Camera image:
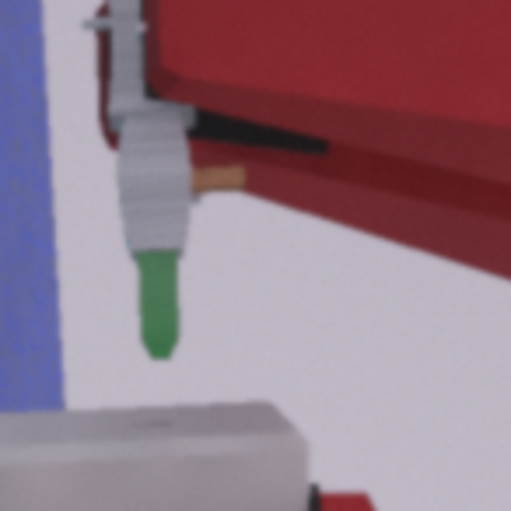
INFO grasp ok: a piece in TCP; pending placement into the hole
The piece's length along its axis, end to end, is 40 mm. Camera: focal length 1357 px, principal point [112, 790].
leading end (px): [161, 359]
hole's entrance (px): [151, 425]
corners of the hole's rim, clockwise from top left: [128, 423], [171, 421], [174, 426], [130, 428]
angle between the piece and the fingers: 90°
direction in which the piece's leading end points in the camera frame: [0.04, 1.00, 0.09]
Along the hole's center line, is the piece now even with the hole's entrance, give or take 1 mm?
no
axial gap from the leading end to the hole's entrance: 7.3 mm
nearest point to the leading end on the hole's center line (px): [149, 357]
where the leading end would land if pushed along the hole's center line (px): [162, 428]
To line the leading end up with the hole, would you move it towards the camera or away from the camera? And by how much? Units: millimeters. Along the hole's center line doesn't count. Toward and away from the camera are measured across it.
away, 2.0 mm
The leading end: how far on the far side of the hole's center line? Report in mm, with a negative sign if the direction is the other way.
-2.0
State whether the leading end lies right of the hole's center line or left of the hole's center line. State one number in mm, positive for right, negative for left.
1.2
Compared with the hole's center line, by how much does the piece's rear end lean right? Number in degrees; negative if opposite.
-1
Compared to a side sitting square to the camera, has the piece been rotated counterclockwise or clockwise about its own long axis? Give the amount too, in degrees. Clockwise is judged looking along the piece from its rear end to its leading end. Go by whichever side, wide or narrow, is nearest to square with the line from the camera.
Hard to tell from this view: probably between 30° clockwise and 11° counterclockwise. I'd look again from closer, or from another side.
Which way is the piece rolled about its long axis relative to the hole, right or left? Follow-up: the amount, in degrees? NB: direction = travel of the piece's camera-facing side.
Hard to tell from this view: probably between 40° left and 1° right. A closer look or another angle would help.
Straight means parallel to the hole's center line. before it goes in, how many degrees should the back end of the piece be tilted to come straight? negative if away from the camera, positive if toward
+22°
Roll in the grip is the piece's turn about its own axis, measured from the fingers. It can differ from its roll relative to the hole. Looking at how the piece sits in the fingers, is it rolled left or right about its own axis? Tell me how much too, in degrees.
Hard to tell from this view: probably between 34° left and 7° right. A closer look or another angle would help.
